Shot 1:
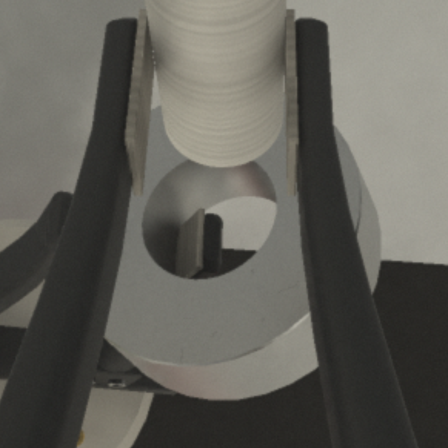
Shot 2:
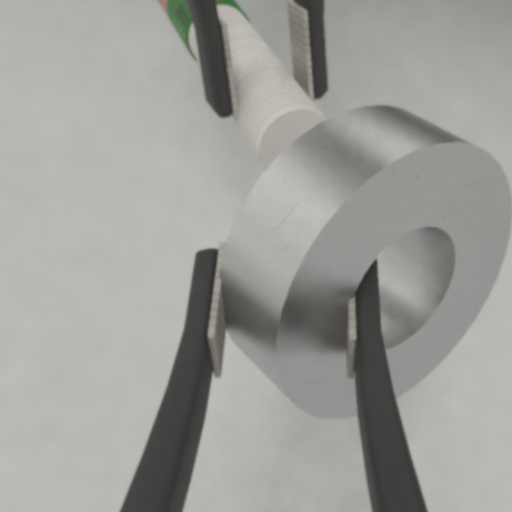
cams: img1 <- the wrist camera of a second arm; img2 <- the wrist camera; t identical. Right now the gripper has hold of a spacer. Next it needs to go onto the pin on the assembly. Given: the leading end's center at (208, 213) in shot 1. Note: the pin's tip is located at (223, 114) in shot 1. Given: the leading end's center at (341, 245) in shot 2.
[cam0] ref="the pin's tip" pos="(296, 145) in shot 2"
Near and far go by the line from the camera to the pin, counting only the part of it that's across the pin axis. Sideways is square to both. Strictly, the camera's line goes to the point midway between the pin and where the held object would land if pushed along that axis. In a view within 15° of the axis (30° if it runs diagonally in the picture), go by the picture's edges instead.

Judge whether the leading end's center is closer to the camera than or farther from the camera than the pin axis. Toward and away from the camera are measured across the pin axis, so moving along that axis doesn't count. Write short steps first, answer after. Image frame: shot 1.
Shot 1: leading end at (208, 213), pin at (223, 114)
Shot 2: leading end at (341, 245), pin at (296, 145)
Let g be the gap along the axis, d the offset away from shot 1's camera, and s the offset to the right in shot 1
s ≈ -3.6 mm
In shot 1 it looks 16.6 mm out along the axis: 0.52 g - 0.85 d - 0.02 s = 16.6
In shot 2 it looks 19.4 mm out along the axis: 0.58 g + 0.68 d + 0.45 s = 19.4
Solving: g = 34.4 mm, d = 1.6 mm
So: Farther

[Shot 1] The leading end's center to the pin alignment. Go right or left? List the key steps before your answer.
Leading end at (208, 213), pin at (223, 114)
Gap along the axis ≈ 34.4 mm
Pushed straight on, it lands at (197, 107)
Its miss has a component of 24.9 px left
Scale that way ≈ 7.01 px/mm
Offset = 24.9 / 7.01 = 3.6 mm
So: Right

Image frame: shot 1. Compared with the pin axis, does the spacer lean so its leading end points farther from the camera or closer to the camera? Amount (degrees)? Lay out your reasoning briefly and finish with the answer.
Leading end at (208, 213)
10 mm back along its center line: (226, 238)
If it were straight, that would be at (210, 237)
The difference has a component of 3.2 px closer to the camera
At about 5.15 px/mm, that's 3.2 / 5.15 = 0.6 mm
Its back end leans asin(0.6 / 10) = 3° that way, so its leading end points farther from the camera
So: Farther, 3°

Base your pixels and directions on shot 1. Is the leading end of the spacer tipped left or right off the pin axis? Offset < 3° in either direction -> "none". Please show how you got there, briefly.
Leading end at (208, 213)
10 mm back along its center line: (226, 238)
If it were straight, that would be at (210, 237)
The difference has a component of 15.7 px right
At about 5.63 px/mm, that's 15.7 / 5.63 = 2.8 mm
Its back end leans asin(2.8 / 10) = 16° that way, so its leading end points left
So: Left
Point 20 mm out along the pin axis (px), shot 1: (227, 180)
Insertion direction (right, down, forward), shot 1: [0.00, -0.56, -0.83]
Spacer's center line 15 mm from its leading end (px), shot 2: (396, 285)
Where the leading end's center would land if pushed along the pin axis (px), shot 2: (280, 153)
